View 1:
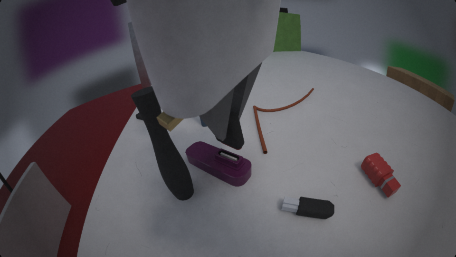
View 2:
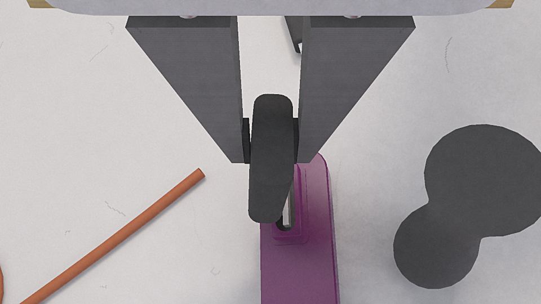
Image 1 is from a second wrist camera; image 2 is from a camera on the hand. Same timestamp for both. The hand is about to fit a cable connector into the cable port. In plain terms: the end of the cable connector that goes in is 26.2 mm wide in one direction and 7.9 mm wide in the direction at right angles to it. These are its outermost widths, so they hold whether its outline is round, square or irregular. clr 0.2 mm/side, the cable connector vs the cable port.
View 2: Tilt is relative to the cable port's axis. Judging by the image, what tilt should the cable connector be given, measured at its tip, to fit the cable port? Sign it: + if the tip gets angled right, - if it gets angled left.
17.2°

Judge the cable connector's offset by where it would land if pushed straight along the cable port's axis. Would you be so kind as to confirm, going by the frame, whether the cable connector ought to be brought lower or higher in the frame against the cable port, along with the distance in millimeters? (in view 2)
Lower, 1.1 mm

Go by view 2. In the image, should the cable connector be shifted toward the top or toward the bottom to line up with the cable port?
Toward the bottom

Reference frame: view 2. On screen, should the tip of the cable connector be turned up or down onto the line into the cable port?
up

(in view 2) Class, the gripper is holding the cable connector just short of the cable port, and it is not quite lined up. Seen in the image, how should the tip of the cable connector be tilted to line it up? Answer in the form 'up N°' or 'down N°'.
up 4.7°

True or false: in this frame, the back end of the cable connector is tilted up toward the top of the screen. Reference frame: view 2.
True

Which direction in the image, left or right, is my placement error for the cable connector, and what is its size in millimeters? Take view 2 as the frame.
Left, 5.6 mm
